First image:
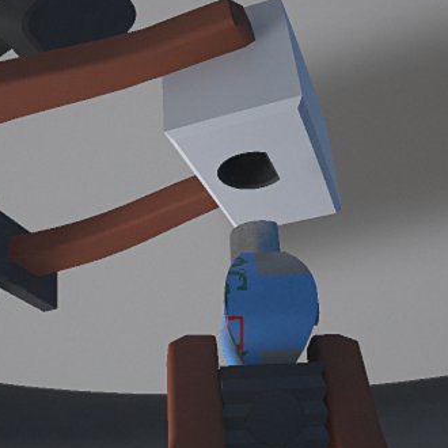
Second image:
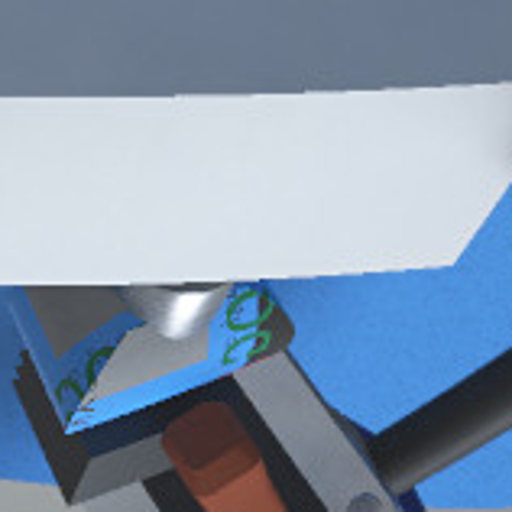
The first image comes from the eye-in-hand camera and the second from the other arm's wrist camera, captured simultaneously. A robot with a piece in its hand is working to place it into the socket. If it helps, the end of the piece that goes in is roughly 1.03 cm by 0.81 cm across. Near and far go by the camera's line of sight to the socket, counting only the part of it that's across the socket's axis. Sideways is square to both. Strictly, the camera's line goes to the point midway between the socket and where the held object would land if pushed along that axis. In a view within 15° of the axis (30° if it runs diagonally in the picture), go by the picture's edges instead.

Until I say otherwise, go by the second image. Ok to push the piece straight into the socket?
Not yet. Twist the piece 20.1° counterclockwise, as seen from its rear end. Then push it straight in.
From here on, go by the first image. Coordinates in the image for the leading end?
[258, 233]
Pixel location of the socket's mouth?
[251, 171]
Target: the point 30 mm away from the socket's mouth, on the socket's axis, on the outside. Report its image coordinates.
[266, 326]
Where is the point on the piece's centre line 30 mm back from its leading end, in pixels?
[268, 404]
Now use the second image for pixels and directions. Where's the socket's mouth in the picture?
[216, 163]
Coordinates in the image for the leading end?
[185, 241]
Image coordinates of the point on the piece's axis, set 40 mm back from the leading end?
[109, 416]
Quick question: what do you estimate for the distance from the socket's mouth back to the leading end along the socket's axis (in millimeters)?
12.8 mm
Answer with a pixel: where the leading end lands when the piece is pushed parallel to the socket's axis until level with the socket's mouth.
[217, 163]
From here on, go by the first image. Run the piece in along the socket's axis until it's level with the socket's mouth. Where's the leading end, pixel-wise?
[251, 171]
